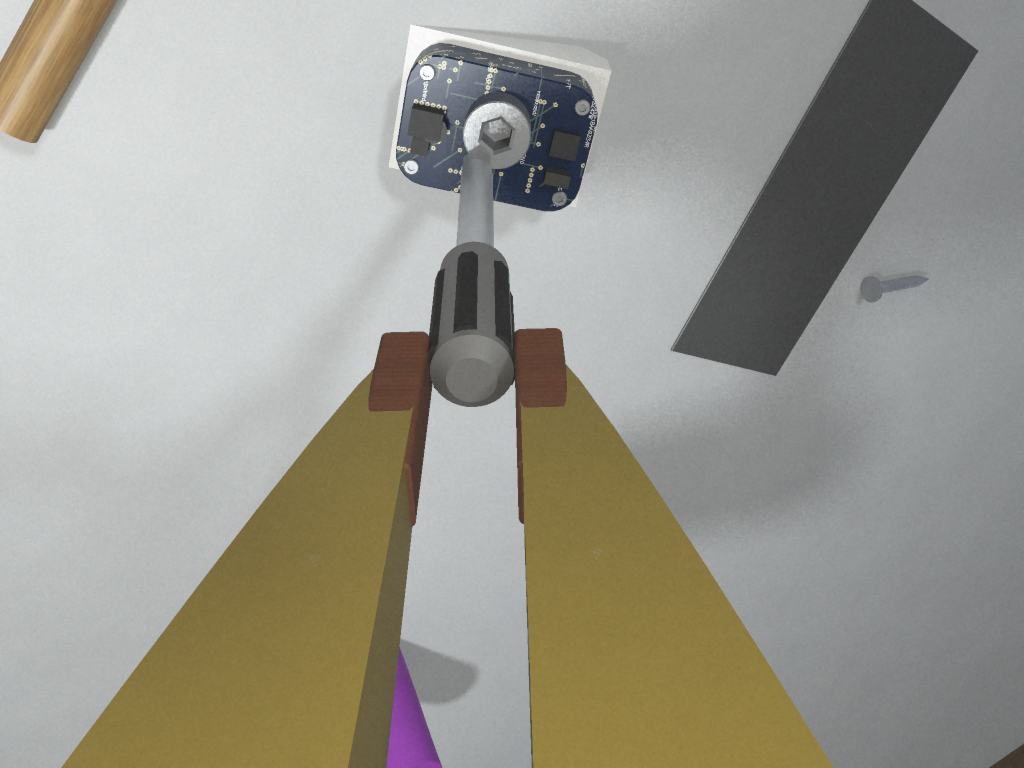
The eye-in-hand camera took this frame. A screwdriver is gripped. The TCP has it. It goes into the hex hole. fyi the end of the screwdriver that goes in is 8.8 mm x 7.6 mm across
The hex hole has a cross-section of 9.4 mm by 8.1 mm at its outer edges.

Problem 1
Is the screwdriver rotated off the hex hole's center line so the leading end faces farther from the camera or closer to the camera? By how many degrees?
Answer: 1.1° closer

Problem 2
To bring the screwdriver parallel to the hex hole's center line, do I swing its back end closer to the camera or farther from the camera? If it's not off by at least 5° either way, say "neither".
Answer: neither

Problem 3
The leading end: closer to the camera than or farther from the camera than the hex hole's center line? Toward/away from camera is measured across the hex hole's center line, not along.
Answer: farther

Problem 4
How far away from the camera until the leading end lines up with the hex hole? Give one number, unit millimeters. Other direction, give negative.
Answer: -7.5

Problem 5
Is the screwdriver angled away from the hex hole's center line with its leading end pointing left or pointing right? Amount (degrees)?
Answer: 2.1° left

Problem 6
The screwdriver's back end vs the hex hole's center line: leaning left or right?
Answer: right

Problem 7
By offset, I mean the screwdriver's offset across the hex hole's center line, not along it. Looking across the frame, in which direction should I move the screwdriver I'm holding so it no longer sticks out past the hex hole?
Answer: To the right.

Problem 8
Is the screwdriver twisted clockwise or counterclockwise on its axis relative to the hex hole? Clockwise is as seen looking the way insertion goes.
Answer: counterclockwise
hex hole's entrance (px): x=496, y=136
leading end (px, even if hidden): x=477, y=162
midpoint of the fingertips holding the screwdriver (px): x=472, y=358
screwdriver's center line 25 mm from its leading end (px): x=476, y=193
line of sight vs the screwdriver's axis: 18.1°
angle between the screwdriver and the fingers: 0.9°
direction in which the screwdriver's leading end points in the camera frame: [-0.02, -0.52, 0.85]
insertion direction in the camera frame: [0.01, -0.50, 0.87]
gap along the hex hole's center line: 3.5 mm
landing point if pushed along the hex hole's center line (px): x=477, y=159
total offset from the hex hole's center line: 8.9 mm
